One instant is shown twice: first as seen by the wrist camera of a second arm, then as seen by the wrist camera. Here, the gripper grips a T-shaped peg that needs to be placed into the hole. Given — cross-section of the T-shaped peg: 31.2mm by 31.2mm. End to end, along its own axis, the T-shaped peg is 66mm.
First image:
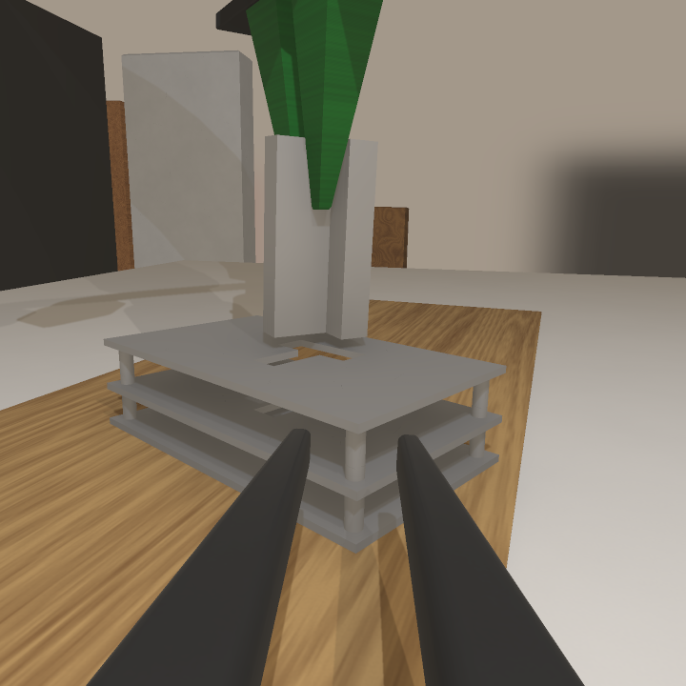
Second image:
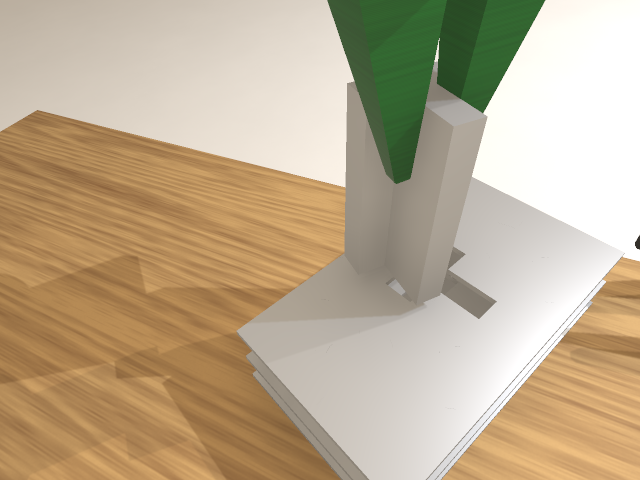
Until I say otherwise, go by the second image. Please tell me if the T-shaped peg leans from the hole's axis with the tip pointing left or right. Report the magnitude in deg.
1.7 degrees left
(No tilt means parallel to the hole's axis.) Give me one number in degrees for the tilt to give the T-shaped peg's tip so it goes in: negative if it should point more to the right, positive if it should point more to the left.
-1.7°
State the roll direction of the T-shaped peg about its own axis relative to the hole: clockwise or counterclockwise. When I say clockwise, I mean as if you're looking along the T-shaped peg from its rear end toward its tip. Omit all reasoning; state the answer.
clockwise
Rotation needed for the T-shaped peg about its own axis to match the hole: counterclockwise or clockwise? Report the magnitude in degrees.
16.5 degrees counterclockwise
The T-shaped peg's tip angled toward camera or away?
toward
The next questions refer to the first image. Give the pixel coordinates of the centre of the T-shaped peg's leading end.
[307, 330]
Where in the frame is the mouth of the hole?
[299, 354]
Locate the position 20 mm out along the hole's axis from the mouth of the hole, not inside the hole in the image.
[299, 295]
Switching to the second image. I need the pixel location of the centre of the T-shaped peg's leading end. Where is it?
[402, 269]
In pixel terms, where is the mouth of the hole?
[449, 283]
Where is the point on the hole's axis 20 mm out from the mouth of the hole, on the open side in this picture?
[458, 245]
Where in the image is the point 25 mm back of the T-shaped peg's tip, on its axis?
[411, 216]
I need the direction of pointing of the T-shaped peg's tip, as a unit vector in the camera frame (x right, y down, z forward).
[0.04, 0.71, 0.71]
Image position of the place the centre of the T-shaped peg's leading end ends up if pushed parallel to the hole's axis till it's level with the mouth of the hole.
[402, 277]
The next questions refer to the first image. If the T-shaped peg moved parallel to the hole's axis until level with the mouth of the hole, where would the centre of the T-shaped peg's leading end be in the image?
[307, 343]
